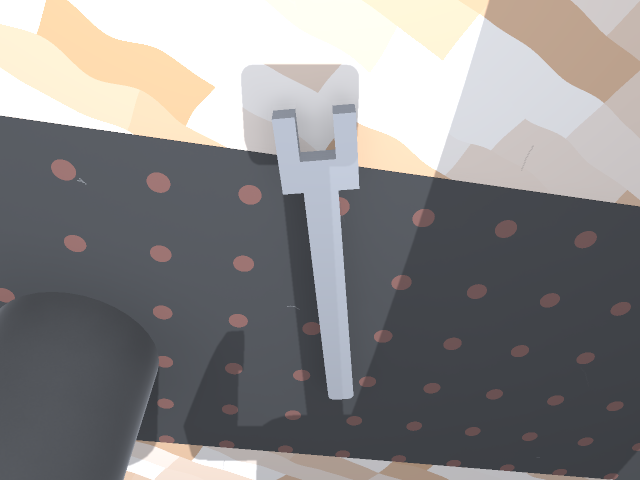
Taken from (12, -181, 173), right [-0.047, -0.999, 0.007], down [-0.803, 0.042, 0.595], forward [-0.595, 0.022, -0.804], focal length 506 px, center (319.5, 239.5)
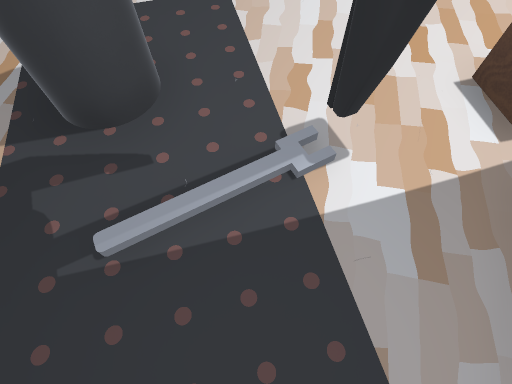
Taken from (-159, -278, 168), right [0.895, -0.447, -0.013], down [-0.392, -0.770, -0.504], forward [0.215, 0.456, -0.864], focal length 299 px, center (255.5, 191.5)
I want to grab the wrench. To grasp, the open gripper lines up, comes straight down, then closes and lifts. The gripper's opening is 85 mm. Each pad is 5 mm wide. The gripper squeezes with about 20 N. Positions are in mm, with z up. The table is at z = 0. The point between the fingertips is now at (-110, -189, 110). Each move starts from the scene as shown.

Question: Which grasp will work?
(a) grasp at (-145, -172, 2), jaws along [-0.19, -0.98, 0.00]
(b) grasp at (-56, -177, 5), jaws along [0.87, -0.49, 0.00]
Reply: (a)

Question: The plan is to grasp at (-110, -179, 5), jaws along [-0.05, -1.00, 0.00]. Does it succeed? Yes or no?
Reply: Yes
